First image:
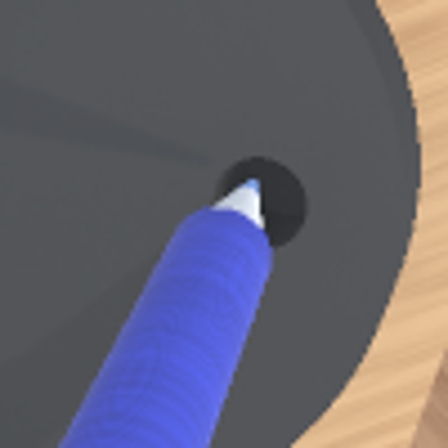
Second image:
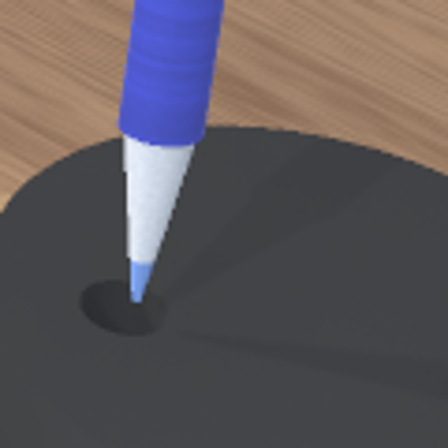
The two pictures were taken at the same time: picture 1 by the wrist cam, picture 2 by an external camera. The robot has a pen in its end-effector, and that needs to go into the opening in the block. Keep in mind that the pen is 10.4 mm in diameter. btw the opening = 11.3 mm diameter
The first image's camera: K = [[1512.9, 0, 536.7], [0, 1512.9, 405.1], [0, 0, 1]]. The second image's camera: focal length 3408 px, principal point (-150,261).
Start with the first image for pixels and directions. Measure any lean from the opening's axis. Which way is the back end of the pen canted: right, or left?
It's canted right.

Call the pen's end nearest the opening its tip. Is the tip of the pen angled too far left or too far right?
Too far left

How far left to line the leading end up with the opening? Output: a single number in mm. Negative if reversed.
-0.1

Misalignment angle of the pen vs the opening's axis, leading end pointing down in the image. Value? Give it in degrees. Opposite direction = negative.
-9

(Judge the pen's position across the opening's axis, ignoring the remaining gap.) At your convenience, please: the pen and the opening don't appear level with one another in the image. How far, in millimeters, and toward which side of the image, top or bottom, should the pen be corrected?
Toward the bottom, 3.1 mm

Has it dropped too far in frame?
No
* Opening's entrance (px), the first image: (260,204)
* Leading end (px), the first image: (252,183)
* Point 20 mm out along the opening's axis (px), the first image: (227,237)
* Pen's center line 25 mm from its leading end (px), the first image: (219,260)
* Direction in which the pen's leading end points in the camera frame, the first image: [-0.03, -0.45, 0.89]
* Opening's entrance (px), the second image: (124,307)
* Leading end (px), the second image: (136,300)
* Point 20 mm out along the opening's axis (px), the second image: (155,176)
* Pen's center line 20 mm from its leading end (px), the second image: (157,154)
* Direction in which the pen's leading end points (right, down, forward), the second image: [-0.09, 0.88, 0.46]
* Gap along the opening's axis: 3.5 mm
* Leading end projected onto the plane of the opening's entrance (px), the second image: (130,322)
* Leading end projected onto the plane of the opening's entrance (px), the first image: (257,179)

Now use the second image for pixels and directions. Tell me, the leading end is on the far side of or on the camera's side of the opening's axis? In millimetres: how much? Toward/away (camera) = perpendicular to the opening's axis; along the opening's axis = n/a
2.8 mm to the camera's side

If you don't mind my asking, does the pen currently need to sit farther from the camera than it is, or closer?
farther

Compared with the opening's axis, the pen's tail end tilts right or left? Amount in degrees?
5° left

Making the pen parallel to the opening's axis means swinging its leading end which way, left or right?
Left
